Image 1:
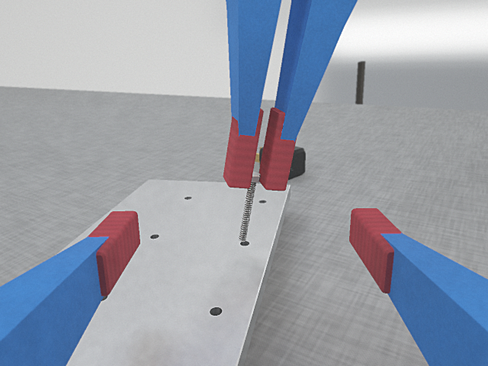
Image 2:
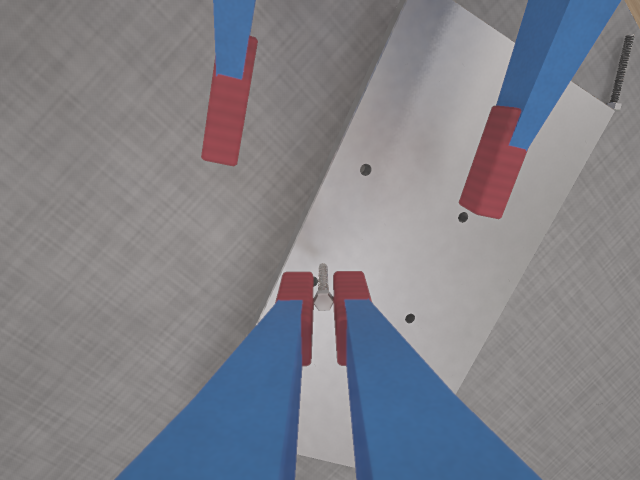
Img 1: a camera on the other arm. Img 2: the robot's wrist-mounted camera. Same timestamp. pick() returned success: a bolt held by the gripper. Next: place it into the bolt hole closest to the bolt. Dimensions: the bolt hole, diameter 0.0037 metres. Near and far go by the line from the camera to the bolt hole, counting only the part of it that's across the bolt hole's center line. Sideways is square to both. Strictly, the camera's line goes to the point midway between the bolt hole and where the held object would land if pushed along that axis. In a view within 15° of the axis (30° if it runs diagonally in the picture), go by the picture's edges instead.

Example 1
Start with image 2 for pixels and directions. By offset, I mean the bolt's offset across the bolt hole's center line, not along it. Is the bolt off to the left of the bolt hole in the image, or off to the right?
It's off to the right.

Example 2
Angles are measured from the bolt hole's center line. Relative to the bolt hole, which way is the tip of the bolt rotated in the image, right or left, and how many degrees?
Right, 11 degrees

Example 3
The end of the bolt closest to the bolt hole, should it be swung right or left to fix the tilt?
It should be swung left.

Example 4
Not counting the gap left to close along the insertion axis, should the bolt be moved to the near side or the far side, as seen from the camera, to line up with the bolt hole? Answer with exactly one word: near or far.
far

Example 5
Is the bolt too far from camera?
No

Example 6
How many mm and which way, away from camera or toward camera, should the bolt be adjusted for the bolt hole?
4.8 mm away from the camera.
